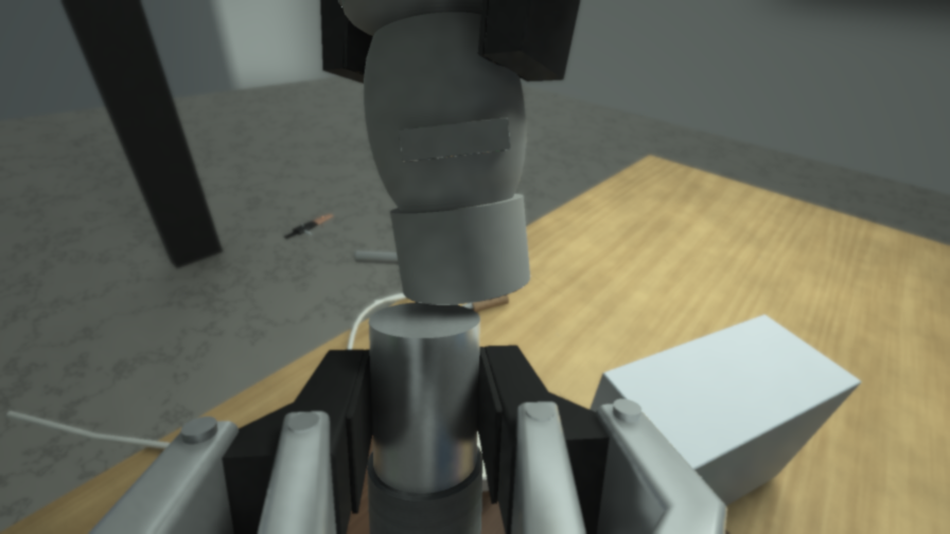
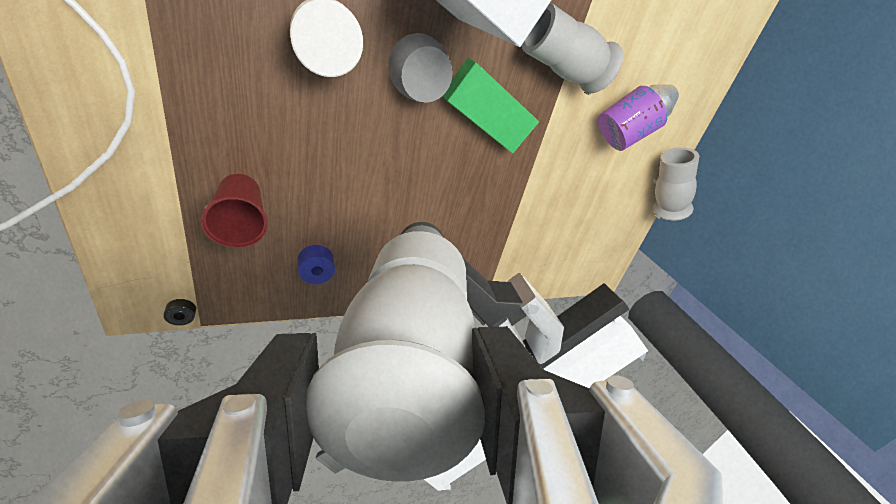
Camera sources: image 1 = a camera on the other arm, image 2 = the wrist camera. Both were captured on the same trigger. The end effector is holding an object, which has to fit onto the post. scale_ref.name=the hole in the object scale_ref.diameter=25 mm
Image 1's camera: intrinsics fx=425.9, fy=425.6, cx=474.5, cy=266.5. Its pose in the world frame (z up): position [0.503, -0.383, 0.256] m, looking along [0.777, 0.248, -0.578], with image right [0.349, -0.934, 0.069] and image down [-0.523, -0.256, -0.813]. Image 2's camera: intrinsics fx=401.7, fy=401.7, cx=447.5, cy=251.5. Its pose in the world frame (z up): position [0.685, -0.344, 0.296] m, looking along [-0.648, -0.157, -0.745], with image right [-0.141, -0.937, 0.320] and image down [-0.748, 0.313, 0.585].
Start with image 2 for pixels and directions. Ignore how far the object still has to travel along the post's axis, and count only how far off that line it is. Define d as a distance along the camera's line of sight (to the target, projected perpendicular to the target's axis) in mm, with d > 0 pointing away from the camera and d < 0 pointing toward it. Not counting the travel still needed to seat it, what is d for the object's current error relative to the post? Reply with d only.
-18.8

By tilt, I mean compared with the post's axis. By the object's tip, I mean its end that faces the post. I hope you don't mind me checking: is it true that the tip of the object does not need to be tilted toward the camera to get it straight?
Yes

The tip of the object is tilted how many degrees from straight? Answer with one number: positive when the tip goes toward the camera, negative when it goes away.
+6°

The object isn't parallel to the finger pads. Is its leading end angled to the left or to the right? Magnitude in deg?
right, 8°

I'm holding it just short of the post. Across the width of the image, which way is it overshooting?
To the left.

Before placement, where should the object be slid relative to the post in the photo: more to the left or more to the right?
It should be slid more to the right.
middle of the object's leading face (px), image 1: x=466, y=283
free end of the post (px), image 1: x=425, y=317
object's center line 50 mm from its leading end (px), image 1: x=441, y=77
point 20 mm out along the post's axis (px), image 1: x=424, y=228
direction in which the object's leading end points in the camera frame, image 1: [0.11, 0.96, 0.24]
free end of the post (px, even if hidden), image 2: x=424, y=314
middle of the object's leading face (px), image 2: x=420, y=273
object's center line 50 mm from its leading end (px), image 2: x=403, y=366
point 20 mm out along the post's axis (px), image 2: x=425, y=341
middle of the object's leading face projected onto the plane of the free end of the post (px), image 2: x=420, y=269
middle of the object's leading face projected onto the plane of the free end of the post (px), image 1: x=466, y=297
